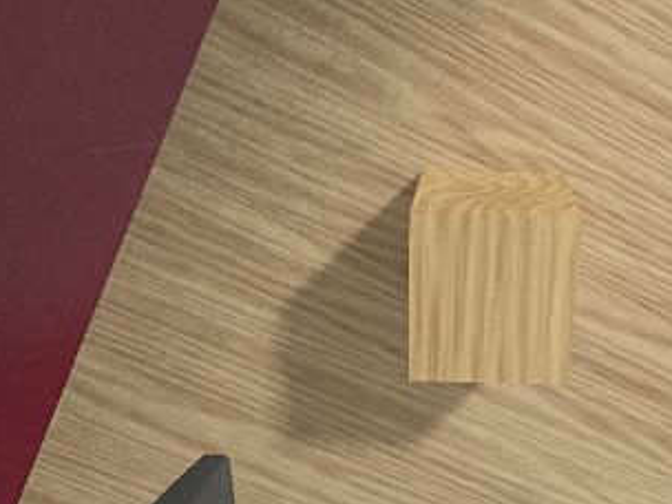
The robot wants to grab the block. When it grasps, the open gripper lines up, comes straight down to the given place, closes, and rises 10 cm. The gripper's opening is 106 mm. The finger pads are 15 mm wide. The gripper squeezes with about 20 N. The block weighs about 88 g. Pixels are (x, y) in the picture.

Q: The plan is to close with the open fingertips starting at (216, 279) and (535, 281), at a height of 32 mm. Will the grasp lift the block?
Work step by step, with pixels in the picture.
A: Way in: a finger hits the block at (539, 320).
Answer: No
